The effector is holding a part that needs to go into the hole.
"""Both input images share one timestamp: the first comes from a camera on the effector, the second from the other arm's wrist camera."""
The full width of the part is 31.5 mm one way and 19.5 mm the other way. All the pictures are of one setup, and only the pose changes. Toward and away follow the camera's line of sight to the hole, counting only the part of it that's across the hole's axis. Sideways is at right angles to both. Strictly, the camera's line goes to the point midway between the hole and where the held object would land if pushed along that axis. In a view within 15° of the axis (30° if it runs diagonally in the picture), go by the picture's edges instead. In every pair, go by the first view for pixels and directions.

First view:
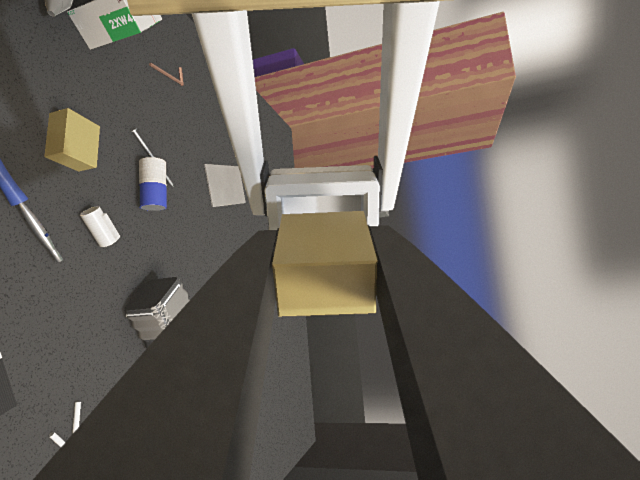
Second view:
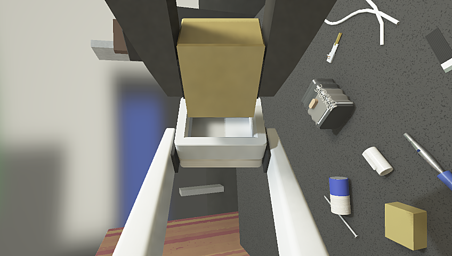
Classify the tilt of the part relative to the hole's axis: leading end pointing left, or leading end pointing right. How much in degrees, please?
0°
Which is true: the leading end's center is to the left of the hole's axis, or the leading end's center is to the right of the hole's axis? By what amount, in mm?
0.0 mm
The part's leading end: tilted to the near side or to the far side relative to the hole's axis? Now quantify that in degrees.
0°
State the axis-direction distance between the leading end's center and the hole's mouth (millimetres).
11.5

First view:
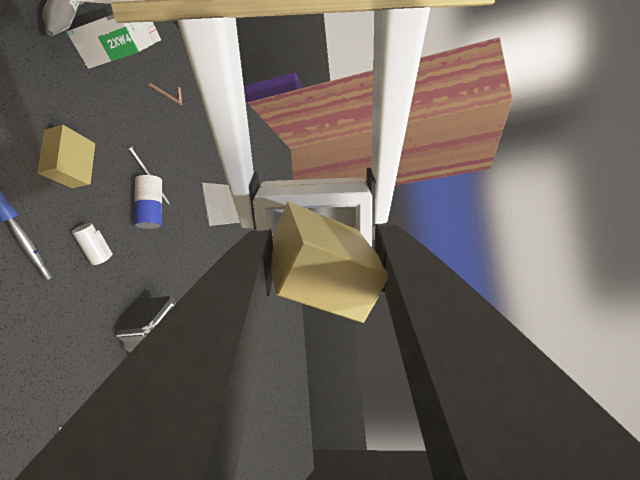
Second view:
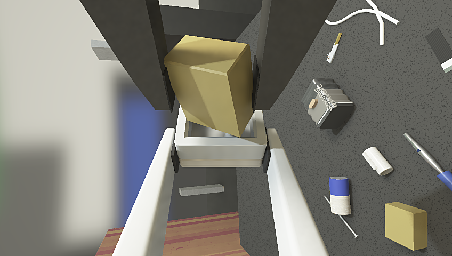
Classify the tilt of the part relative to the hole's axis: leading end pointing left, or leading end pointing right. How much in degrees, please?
10° left
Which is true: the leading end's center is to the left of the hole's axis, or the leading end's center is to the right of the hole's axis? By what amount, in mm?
0.3 mm left
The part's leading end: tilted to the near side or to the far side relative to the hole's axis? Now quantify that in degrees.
1° to the far side
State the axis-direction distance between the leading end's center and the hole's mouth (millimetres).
3.6

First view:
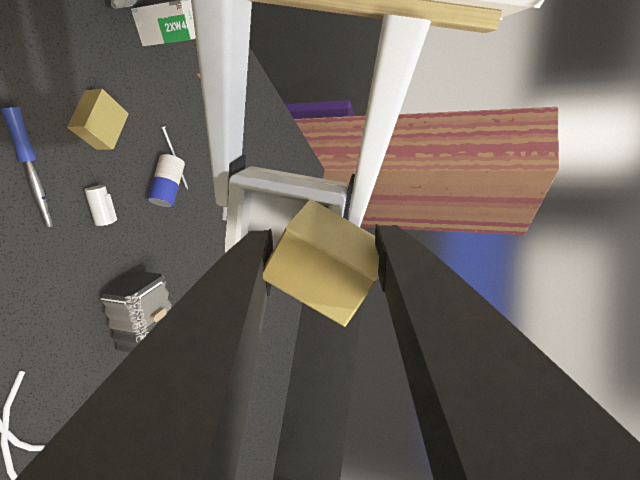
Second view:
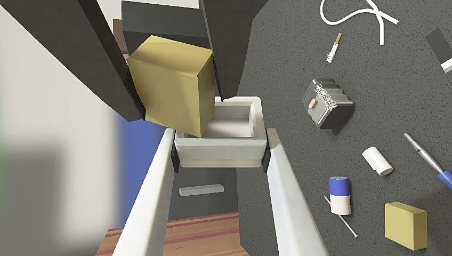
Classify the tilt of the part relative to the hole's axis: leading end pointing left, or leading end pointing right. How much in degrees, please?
2° right
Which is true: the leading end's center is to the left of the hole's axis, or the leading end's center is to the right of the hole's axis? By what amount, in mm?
20.8 mm right
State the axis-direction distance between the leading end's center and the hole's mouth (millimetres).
0.8

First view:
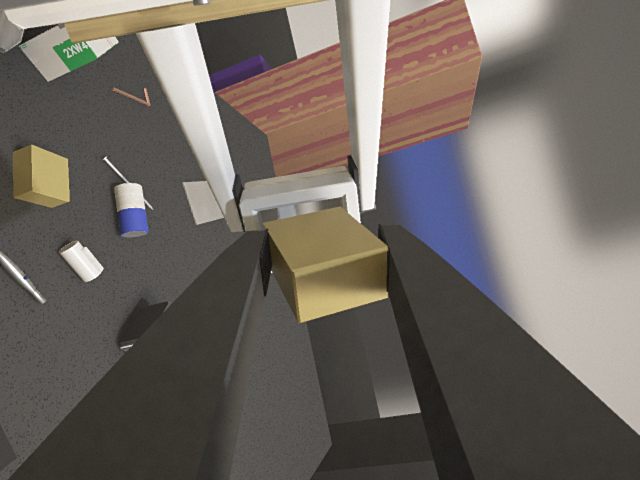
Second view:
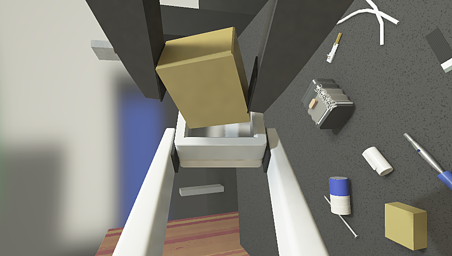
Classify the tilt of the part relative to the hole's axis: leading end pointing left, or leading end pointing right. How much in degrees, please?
15° left
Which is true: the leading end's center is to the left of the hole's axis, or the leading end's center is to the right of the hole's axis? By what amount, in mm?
0.0 mm
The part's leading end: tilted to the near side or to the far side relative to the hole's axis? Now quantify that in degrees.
0°
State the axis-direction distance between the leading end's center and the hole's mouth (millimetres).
5.7

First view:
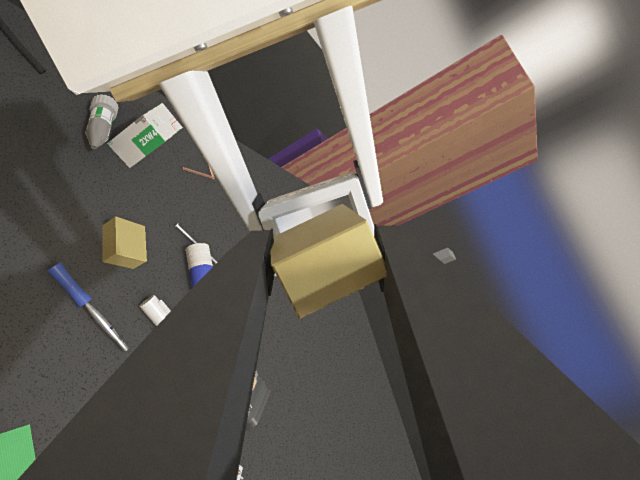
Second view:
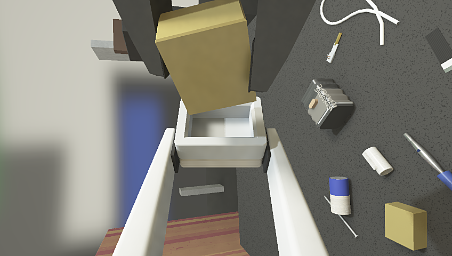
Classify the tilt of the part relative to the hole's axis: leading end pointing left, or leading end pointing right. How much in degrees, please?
10° left
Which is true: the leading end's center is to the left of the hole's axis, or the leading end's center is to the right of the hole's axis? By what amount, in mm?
0.3 mm left
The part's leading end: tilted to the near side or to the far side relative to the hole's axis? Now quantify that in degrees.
6° to the far side
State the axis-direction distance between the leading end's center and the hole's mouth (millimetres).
18.3
